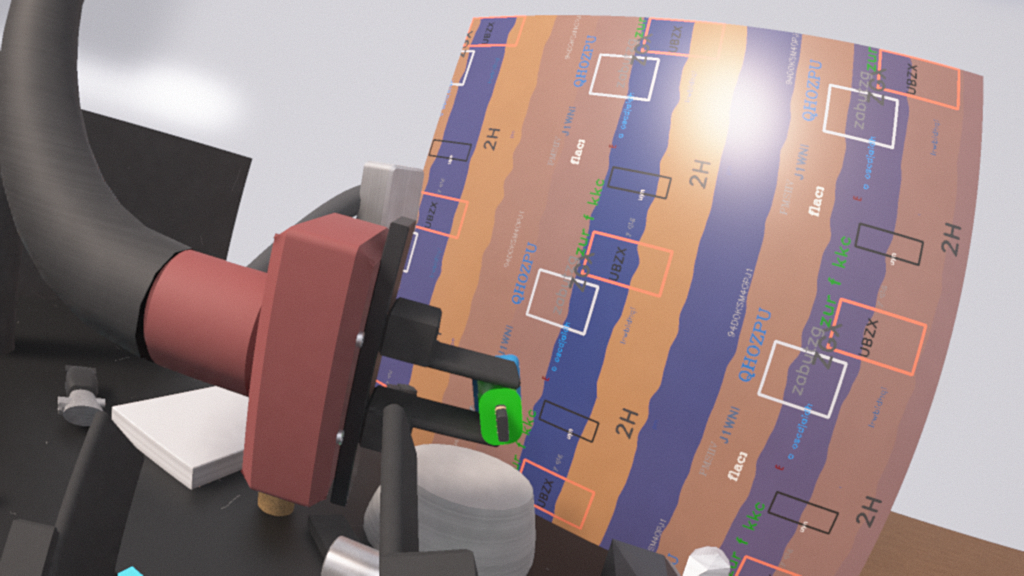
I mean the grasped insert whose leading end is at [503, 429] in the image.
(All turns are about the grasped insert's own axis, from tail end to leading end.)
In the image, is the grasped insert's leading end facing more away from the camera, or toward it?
toward

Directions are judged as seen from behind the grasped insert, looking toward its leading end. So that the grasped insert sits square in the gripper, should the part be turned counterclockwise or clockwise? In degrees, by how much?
counterclockwise, 20°
